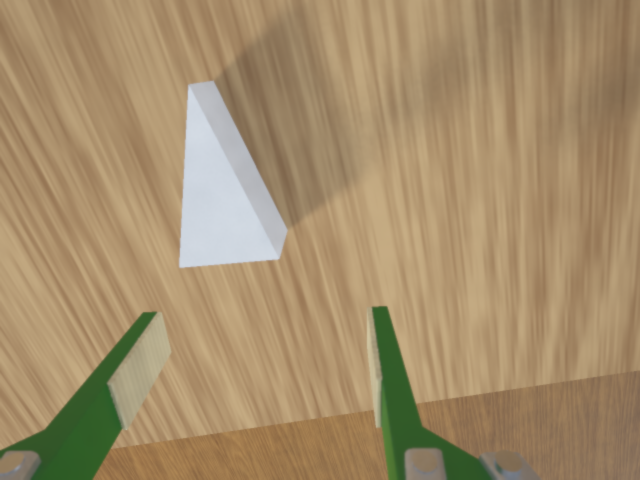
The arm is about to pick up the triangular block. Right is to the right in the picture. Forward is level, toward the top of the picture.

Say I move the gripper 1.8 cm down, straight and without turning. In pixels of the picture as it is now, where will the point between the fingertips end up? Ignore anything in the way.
(273, 300)

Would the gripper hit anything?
No
